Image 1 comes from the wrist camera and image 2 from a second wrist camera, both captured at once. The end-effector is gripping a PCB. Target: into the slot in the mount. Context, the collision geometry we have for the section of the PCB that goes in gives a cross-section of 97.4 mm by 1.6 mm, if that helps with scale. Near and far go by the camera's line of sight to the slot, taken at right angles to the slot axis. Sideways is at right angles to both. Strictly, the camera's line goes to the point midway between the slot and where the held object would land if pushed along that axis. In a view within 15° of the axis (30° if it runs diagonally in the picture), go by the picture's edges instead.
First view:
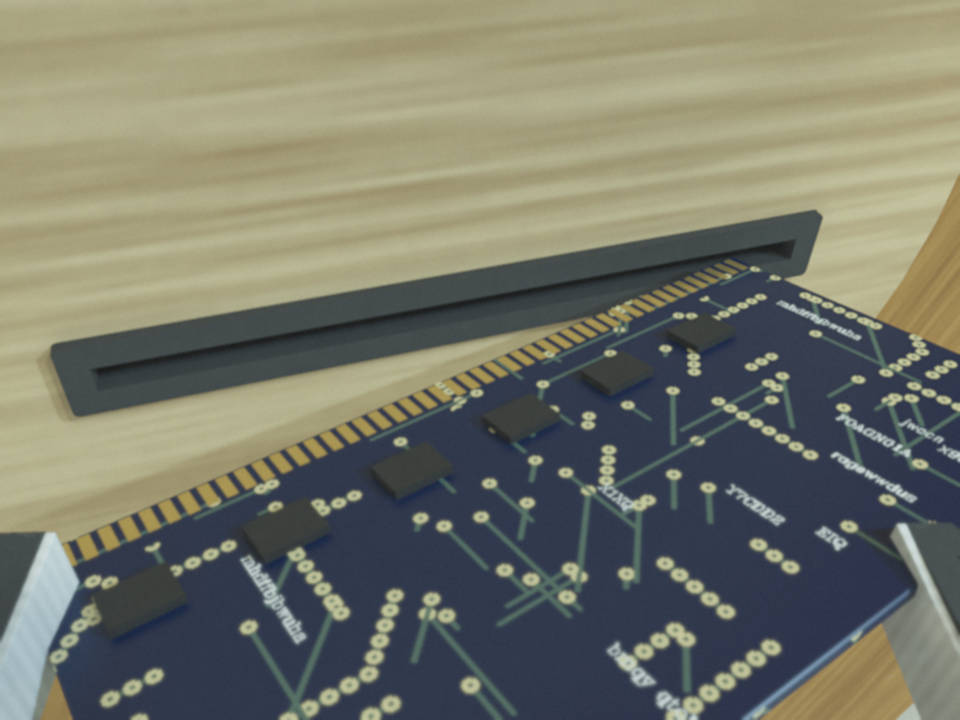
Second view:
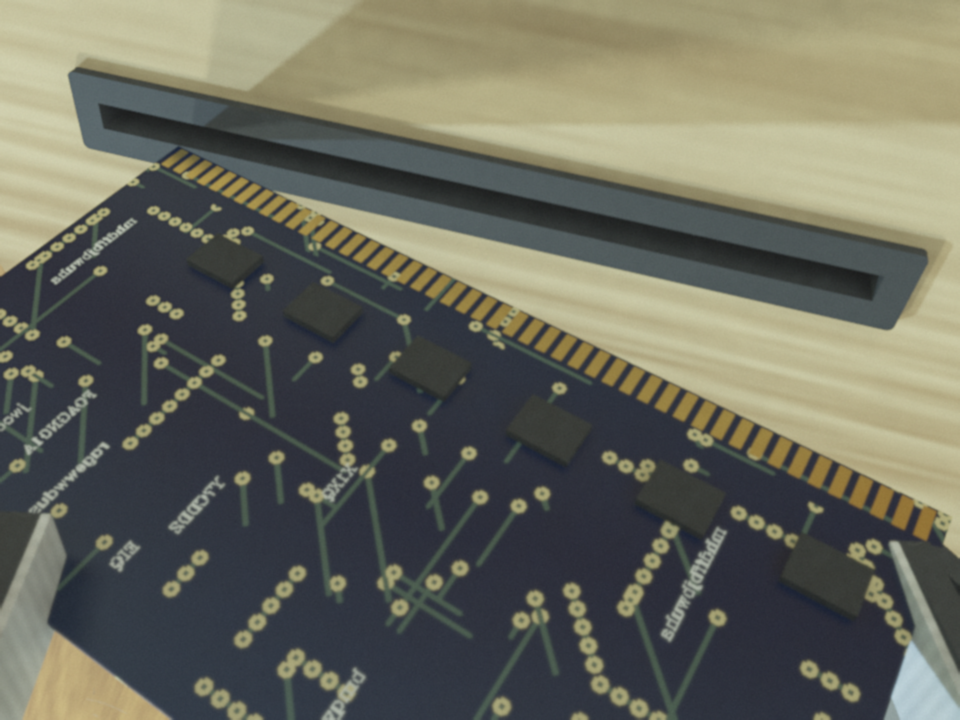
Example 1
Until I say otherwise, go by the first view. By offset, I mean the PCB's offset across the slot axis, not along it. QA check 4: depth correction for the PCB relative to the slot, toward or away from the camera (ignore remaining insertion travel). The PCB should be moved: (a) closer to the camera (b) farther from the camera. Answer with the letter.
b
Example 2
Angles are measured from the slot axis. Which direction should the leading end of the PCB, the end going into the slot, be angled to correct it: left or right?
right
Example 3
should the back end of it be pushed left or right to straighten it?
left
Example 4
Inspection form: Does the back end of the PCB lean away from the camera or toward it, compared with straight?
The back end leans 3.6° toward the camera.
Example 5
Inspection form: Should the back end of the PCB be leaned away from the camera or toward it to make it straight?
The back end should be leaned 3.6° away from the camera.
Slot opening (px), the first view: [479, 308]
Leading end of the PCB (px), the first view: [449, 382]
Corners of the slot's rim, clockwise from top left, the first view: [95, 368], [793, 239], [786, 259], [103, 390]
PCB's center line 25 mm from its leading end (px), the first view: [587, 490]
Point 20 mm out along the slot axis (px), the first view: [531, 405]
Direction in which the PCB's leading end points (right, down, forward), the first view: [-0.57, -0.41, 0.71]
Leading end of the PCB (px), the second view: [504, 305]
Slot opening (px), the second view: [466, 197]
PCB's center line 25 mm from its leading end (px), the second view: [368, 467]
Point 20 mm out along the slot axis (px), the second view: [416, 291]
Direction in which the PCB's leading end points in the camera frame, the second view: [0.54, -0.65, 0.53]
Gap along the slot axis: 15.8 mm
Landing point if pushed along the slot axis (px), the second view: [534, 230]
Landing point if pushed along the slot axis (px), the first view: [414, 305]
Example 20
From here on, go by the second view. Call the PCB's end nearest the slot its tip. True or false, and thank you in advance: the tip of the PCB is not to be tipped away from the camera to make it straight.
False
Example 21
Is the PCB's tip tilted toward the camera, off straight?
Yes.
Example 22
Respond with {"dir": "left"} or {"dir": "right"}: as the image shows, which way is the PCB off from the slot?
{"dir": "right"}
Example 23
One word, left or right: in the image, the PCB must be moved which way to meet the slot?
left
